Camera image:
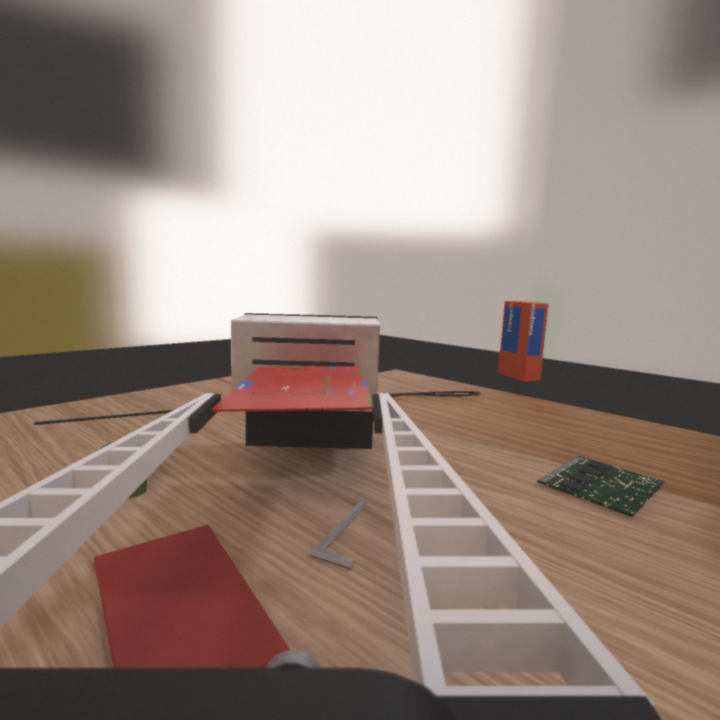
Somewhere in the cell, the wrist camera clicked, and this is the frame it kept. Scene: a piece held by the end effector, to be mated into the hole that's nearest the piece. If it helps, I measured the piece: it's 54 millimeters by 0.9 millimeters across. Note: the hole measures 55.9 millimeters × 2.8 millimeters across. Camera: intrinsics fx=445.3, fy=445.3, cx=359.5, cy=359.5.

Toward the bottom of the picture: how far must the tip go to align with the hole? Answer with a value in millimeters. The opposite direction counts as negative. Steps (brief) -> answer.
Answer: Tip at (309, 367), hole at (303, 363)
Gap along the axis ≈ 10.1 mm
Pushed straight in, it lands at (311, 363)
Its miss has a component of 0.4 px toward the bottom of the picture
Scale that way ≈ 1.79 px/mm
Offset = 0.4 / 1.79 = 0.2 mm
=> -0.2
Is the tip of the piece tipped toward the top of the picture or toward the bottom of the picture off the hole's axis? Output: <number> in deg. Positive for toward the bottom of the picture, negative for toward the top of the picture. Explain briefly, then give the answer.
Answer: Tip at (309, 367)
50 mm back along its center line: (301, 387)
If it were straight, that would be at (298, 390)
The difference has a component of 3.6 px toward the top of the picture
At about 2.34 px/mm, that's 3.6 / 2.34 = 1.5 mm
Its rear end leans asin(1.5 / 50) = 2° that way, so its tip points toward the bottom of the picture
=> +2
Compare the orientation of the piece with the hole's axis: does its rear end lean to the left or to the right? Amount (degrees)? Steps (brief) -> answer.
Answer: Tip at (309, 367)
50 mm back along its center line: (301, 387)
If it were straight, that would be at (298, 390)
The difference has a component of 2.9 px to the right
At about 2.41 px/mm, that's 2.9 / 2.41 = 1.2 mm
Its rear end leans asin(1.2 / 50) = 1° that way, so its tip points to the left
=> 1 deg right
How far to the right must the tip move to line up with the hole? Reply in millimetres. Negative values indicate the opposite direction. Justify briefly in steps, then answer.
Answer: Tip at (309, 367), hole at (303, 363)
Gap along the axis ≈ 10.1 mm
Pushed straight in, it lands at (311, 363)
Its miss has a component of 7.6 px to the right
Scale that way ≈ 1.83 px/mm
Offset = 7.6 / 1.83 = 4.2 mm
=> -4.2
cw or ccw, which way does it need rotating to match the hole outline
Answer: cw
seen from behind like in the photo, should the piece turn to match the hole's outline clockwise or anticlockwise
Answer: clockwise
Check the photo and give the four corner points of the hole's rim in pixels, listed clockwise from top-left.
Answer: (252, 359), (354, 362), (354, 367), (252, 364)
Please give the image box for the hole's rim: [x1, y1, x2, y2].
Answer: [252, 359, 354, 367]
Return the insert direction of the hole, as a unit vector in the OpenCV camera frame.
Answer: [-0.02, -0.18, 0.98]
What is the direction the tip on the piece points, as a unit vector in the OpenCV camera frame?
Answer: [-0.05, -0.15, 0.99]
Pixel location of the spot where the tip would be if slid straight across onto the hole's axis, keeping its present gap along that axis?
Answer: (301, 367)
